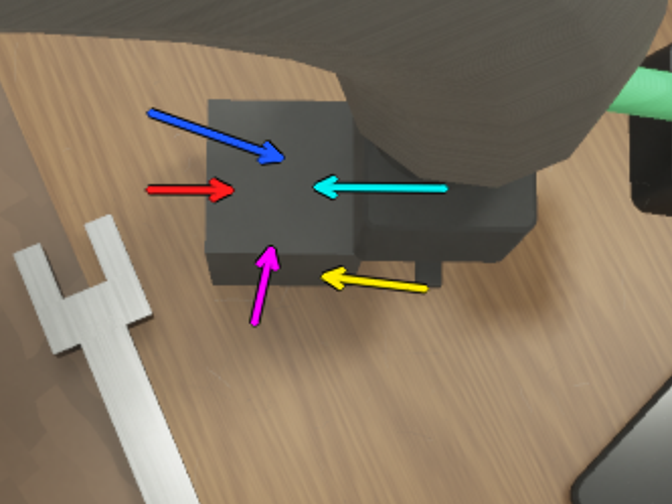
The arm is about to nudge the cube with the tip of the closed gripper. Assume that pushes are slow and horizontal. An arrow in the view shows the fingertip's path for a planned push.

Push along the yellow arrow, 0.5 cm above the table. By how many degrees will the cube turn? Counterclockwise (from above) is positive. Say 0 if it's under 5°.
-17
